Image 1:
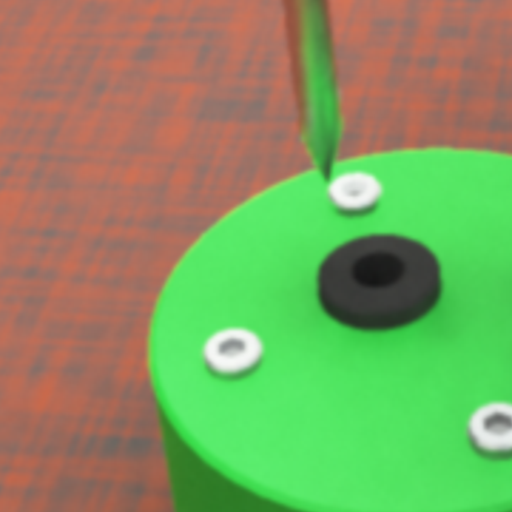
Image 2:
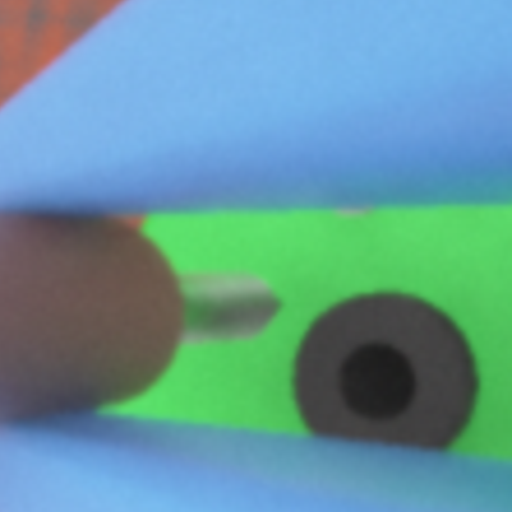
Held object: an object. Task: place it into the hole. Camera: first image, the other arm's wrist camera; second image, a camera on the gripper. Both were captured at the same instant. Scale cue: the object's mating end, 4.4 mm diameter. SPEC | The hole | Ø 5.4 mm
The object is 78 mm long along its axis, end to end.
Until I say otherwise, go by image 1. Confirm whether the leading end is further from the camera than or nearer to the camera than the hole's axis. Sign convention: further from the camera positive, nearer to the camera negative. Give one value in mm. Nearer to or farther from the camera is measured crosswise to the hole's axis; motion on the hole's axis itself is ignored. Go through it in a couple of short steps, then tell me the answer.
Image 1: leading end at (327, 181), hole at (378, 269)
Image 2: leading end at (278, 304), hole at (376, 381)
Let g be the gap along the axis, d the offset away from image 1's camera, and s the offset to the right in image 1
s ≈ -4.1 mm
In image 1 it looks 9.0 mm out along the axis: 0.77 g + 0.64 d + 0.01 s = 9.0
In image 2 it looks -6.0 mm across the axis (down is positive): -0.99 d + 0.12 s = -6.0
Solving: g = 7.1 mm, d = 5.6 mm
Answer: 5.6

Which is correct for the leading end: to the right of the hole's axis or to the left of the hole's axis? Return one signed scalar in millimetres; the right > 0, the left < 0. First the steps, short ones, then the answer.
Leading end at (327, 181), hole at (378, 269)
Gap along the axis ≈ 7.1 mm
Pushed straight in, it lands at (333, 238)
Its miss has a component of 41.5 px to the left
Scale that way ≈ 10.07 px/mm
Offset = 41.5 / 10.07 = 4.1 mm
Answer: -4.1
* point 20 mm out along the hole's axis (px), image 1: (362, 101)
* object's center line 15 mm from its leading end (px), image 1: (312, 55)
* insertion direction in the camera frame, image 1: [0.08, 0.88, 0.48]
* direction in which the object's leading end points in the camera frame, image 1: [0.08, 0.88, 0.48]
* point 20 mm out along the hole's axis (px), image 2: (272, 396)
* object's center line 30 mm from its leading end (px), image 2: (85, 313)
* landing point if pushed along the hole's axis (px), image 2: (314, 302)
